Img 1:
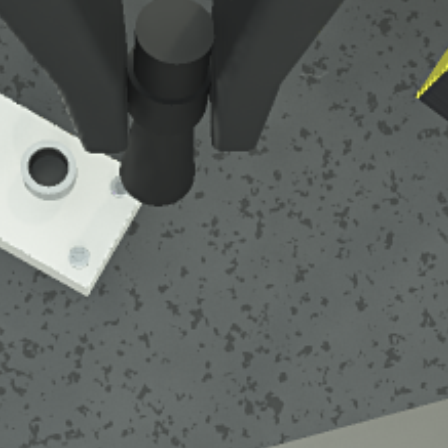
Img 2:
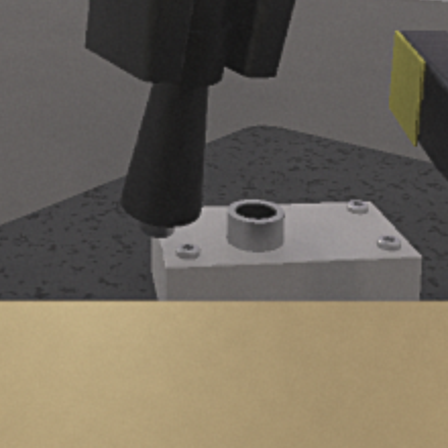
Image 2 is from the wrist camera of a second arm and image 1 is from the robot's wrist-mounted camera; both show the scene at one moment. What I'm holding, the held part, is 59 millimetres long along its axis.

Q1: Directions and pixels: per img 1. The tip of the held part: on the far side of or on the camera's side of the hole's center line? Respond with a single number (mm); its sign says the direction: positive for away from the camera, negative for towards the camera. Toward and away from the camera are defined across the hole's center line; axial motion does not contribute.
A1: -2
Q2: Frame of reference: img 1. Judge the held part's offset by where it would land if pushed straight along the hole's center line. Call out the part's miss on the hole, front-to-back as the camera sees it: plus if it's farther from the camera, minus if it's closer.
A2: -2 mm
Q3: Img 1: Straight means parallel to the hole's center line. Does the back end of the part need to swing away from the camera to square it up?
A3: No
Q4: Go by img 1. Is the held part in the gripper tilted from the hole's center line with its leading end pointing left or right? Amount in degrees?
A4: 2 degrees right
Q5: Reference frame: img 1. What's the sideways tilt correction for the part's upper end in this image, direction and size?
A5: Right, 2°
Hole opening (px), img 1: x=48, y=166
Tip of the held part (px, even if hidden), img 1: x=155, y=183
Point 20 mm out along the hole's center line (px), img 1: x=44, y=140
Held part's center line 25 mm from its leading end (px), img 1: x=162, y=130
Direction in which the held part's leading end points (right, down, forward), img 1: [-0.09, 0.30, 0.95]
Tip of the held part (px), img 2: x=156, y=228
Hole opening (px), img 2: x=255, y=210
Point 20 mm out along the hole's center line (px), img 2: x=258, y=126
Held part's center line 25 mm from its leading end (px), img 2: x=174, y=123
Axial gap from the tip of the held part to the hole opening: 1 mm
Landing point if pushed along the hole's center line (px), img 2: x=156, y=231
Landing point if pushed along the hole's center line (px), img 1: x=155, y=184
